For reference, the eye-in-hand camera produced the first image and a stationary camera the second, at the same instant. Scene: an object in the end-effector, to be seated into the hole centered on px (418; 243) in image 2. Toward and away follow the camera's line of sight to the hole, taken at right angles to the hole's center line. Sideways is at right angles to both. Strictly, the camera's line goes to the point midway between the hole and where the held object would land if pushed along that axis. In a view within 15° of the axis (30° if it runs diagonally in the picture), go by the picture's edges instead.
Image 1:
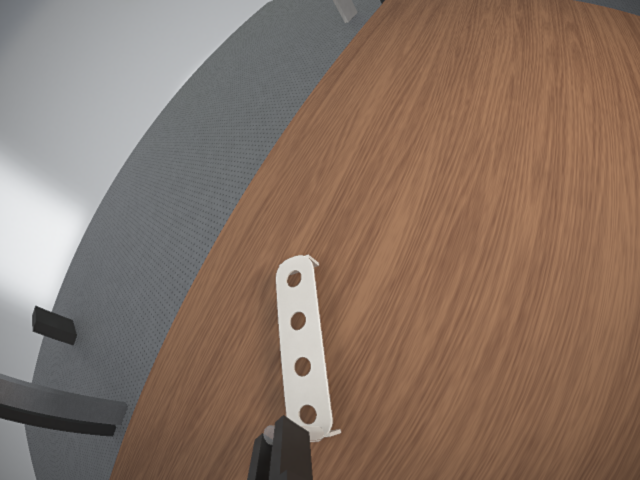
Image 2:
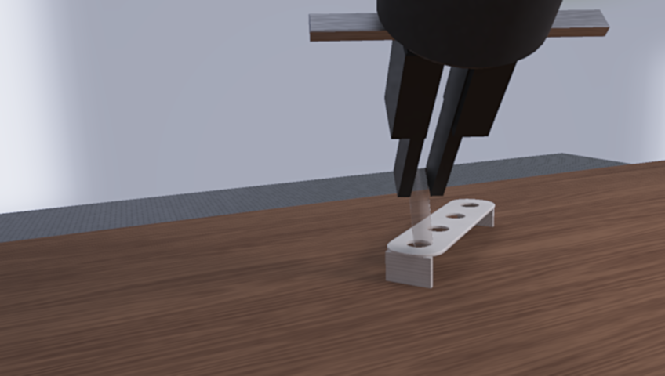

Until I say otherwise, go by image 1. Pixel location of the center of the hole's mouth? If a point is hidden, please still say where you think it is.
(307, 414)

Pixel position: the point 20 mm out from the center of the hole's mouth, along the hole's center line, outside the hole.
(292, 416)

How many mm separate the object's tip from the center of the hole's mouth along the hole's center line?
4.6 mm

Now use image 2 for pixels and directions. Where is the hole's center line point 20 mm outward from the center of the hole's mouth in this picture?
(418, 213)

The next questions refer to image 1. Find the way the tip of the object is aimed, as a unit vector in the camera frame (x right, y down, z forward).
[0.57, 0.46, 0.68]

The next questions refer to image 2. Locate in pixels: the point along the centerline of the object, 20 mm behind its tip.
(420, 212)

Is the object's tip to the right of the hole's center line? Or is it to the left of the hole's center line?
right

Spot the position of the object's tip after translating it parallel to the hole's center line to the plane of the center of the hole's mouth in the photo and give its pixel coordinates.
(423, 252)

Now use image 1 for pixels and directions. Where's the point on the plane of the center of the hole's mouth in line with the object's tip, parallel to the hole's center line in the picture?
(320, 432)

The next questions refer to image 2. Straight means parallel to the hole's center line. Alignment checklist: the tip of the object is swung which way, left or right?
right

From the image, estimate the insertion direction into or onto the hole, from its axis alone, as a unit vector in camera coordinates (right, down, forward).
[0.04, 0.98, 0.19]

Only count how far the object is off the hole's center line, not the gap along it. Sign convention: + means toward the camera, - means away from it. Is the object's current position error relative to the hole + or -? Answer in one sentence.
The error is +.

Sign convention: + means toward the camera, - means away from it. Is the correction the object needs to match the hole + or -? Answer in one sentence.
The correction is -.

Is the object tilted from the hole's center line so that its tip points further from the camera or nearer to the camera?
nearer

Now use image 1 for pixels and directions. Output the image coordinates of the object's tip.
(317, 433)

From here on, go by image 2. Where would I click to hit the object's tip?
(423, 245)
